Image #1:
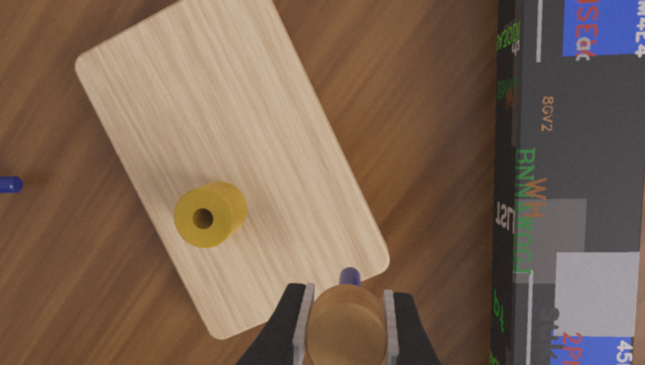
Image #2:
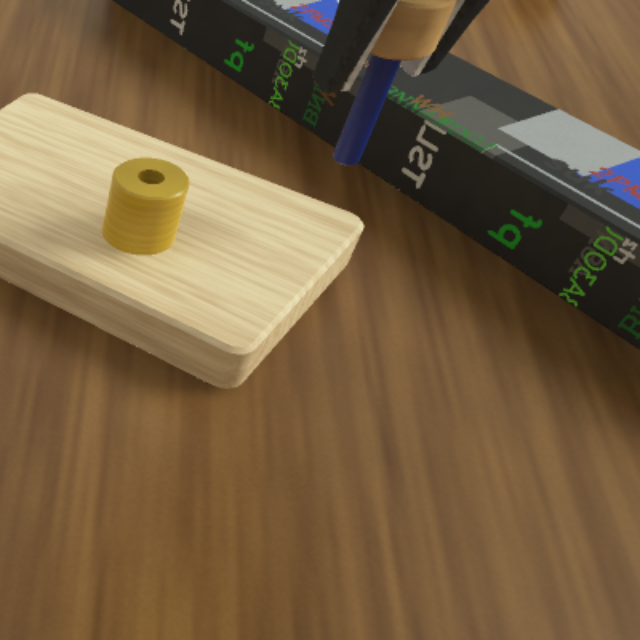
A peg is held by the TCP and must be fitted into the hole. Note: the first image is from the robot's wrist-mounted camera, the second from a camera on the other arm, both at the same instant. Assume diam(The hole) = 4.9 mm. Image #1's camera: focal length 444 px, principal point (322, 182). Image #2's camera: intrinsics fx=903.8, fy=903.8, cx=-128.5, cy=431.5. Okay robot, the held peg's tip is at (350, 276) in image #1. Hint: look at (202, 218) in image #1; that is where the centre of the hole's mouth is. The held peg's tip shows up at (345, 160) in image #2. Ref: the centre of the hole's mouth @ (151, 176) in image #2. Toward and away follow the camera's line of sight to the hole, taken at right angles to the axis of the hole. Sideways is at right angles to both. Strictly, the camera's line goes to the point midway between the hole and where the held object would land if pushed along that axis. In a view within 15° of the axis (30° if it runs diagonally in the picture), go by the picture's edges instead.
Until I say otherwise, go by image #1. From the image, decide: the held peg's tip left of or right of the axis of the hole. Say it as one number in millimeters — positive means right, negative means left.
34
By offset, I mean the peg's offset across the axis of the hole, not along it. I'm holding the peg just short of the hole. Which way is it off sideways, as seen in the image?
Right.
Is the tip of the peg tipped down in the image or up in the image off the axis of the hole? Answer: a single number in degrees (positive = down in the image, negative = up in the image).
0
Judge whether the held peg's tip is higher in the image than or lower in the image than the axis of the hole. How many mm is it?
Lower, 12 mm
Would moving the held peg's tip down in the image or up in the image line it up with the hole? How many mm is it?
Up, 12 mm
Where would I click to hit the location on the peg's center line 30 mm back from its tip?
(345, 341)
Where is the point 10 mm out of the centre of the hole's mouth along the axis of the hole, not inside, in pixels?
(185, 228)
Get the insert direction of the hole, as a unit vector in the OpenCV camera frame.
[0.08, -0.13, 0.99]
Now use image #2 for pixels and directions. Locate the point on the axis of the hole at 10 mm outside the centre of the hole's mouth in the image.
(162, 127)
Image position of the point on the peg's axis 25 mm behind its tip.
(400, 25)
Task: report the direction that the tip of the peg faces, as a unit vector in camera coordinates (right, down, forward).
[0.03, 0.67, 0.74]
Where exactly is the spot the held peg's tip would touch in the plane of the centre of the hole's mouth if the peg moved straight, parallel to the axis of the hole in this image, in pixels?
(341, 167)
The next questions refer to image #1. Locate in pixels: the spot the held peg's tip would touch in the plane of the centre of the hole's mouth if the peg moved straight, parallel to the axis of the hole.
(350, 274)
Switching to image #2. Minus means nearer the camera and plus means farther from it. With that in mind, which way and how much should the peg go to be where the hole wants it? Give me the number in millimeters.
-16 mm
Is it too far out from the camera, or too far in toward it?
Too far out from the camera, 16 mm.
